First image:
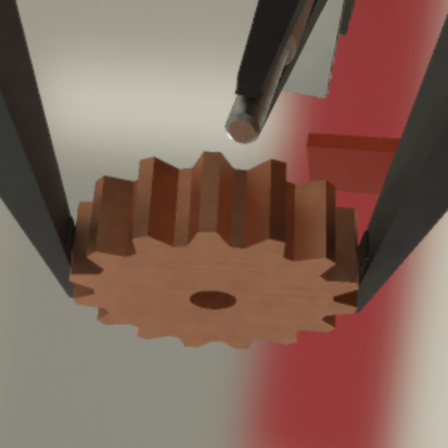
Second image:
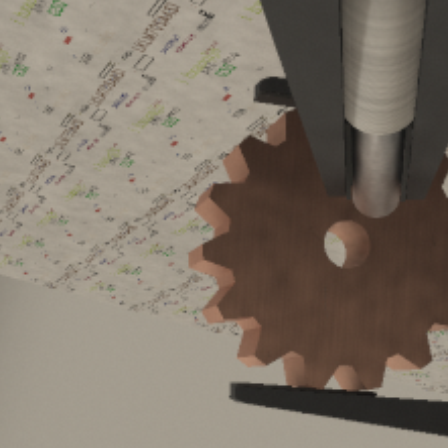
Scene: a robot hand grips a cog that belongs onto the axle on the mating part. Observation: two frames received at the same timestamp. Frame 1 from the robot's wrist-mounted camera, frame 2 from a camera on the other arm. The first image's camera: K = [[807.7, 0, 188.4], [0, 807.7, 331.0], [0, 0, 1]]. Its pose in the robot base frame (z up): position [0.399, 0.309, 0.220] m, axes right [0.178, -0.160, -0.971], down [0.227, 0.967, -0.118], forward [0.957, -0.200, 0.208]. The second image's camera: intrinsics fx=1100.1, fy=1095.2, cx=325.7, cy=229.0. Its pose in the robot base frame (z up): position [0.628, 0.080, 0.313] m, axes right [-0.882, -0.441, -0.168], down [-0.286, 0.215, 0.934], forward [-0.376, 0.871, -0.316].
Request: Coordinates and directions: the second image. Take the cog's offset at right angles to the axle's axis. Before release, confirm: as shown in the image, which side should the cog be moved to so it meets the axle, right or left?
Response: Right
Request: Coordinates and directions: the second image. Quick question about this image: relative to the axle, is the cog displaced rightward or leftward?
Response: It's displaced leftward.
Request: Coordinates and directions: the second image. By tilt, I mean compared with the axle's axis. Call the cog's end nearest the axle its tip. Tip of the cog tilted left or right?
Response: Right
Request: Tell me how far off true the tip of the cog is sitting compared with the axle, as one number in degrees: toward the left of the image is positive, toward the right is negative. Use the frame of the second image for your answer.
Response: -19°
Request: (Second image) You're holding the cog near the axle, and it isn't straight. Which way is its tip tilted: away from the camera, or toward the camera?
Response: toward
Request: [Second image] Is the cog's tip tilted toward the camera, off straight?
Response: Yes.
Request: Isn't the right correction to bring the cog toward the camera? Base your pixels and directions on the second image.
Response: Yes
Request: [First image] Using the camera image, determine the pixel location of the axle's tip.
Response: [241, 131]
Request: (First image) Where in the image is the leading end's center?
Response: [216, 230]
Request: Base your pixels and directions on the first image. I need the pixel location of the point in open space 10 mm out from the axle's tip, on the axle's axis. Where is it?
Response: [230, 160]
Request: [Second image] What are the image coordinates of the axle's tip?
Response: [376, 198]
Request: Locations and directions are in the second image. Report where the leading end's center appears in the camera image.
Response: [347, 244]
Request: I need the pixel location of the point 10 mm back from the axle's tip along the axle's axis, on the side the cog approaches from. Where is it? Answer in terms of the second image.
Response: [375, 220]
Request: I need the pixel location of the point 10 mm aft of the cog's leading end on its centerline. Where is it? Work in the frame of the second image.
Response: [331, 250]
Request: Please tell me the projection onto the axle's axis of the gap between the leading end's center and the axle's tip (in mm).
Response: 26 mm
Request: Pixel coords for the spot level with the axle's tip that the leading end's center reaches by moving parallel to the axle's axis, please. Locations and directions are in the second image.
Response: [345, 190]
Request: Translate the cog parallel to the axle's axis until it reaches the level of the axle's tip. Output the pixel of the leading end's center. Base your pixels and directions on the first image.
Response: [245, 151]
